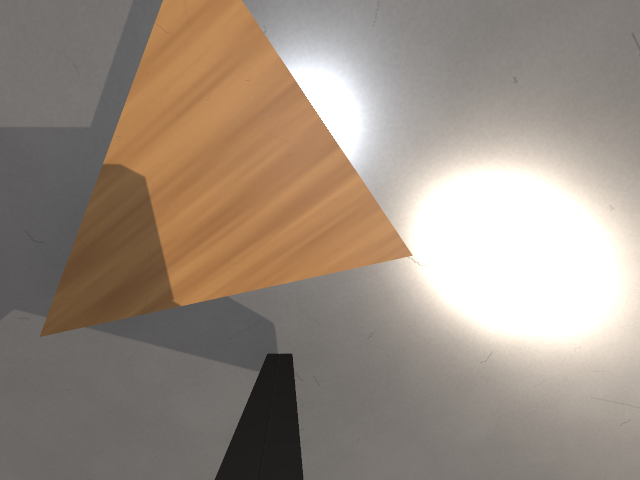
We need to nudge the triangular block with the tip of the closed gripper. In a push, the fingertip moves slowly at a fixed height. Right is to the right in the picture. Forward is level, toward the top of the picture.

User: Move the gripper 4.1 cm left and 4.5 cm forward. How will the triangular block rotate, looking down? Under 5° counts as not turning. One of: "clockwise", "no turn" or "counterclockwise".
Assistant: clockwise

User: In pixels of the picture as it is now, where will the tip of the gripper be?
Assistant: (85, 215)

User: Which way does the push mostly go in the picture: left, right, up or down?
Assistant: left
